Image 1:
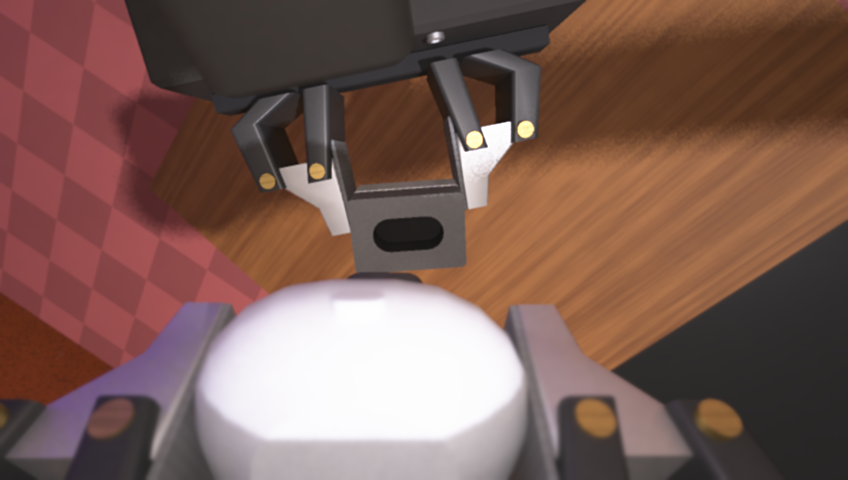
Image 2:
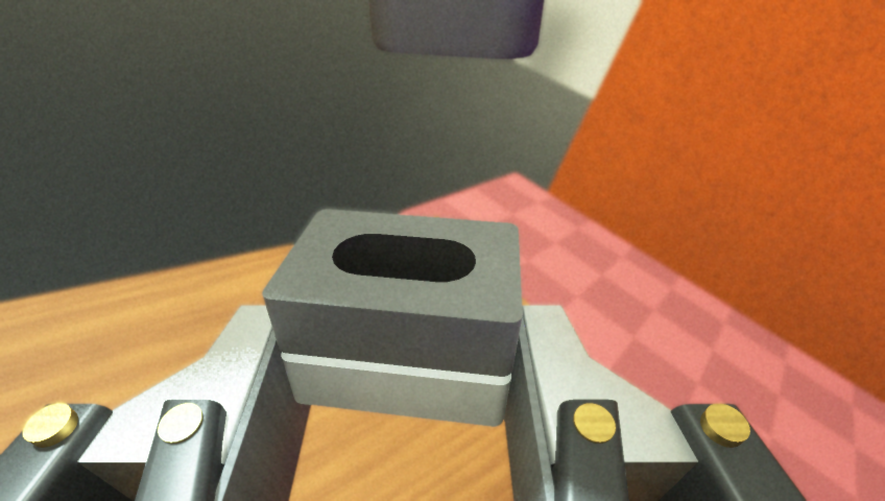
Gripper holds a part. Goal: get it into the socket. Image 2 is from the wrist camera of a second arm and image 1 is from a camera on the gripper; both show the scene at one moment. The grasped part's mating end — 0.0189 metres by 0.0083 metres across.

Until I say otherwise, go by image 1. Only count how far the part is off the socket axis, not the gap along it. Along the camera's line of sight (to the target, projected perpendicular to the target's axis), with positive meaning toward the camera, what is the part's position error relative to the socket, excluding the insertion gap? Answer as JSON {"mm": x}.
{"mm": -5}
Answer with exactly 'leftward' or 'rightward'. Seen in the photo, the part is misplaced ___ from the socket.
leftward
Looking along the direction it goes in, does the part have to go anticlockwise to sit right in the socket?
Yes
